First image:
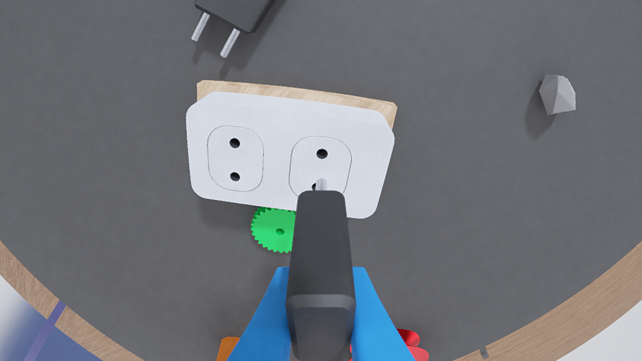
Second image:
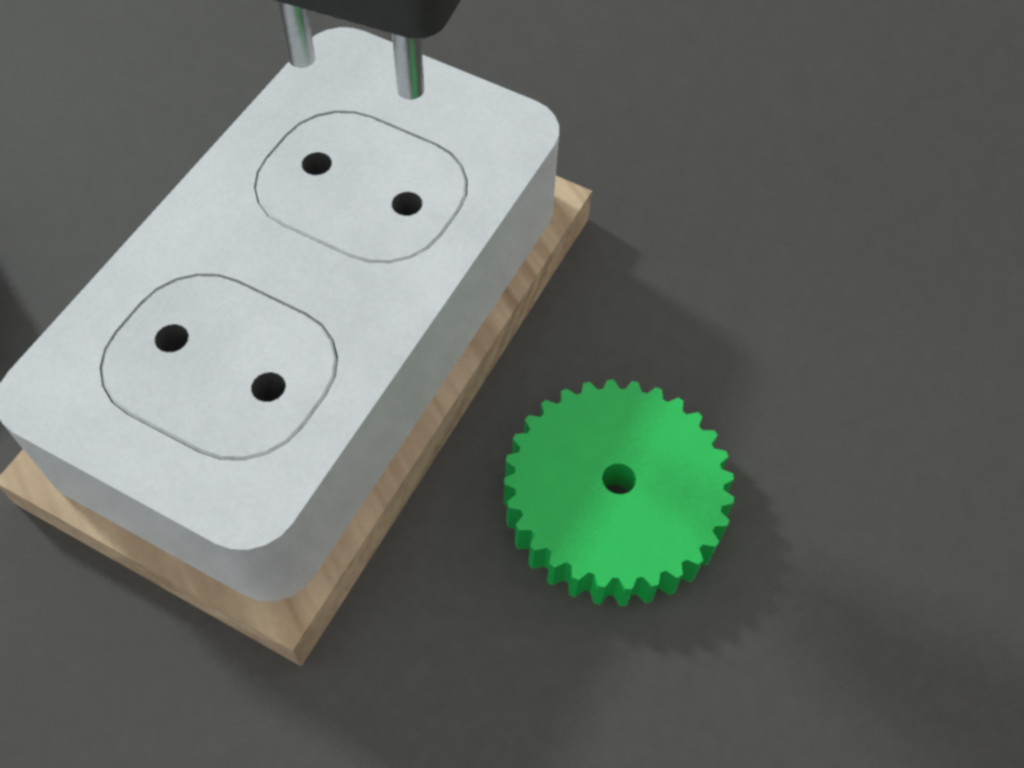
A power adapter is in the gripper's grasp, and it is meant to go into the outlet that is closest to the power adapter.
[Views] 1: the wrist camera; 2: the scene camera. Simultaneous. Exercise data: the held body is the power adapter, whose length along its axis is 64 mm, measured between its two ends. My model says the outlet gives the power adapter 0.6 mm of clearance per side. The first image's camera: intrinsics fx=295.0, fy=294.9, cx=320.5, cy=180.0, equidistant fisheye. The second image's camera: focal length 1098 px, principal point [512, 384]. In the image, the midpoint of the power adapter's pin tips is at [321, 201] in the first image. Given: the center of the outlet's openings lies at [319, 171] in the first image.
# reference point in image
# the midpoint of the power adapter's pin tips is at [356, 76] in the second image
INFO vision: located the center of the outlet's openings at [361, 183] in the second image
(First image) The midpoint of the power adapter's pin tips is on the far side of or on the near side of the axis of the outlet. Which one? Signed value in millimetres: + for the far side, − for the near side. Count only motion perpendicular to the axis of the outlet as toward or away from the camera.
1.0

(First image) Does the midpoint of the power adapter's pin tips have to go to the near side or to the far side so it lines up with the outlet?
near side

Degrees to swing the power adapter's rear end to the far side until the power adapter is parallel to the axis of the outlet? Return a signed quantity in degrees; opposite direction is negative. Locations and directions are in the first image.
0

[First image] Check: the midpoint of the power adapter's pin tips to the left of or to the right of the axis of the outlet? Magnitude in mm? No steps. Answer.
1.6 mm right

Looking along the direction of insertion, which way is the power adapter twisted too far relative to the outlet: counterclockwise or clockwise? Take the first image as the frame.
counterclockwise

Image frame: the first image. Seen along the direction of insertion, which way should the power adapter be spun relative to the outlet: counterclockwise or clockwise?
It should be spun clockwise.
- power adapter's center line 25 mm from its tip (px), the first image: [321, 241]
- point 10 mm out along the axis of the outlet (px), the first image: [318, 181]
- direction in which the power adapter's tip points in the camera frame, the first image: [0.00, -0.50, 0.86]
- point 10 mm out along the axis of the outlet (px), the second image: [355, 144]
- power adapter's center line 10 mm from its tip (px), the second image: [349, 26]
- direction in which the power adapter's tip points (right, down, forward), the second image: [-0.02, 0.52, 0.85]
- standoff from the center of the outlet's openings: 24.7 mm
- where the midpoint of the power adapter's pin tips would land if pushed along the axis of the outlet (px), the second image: [370, 179]
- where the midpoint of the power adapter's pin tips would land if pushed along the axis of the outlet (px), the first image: [322, 173]

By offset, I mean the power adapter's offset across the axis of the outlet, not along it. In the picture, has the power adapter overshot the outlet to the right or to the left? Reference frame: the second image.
It has overshot to the right.

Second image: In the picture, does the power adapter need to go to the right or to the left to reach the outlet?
It needs to go to the left.

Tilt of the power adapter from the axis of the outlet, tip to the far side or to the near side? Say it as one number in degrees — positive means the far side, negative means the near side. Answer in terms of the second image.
-1
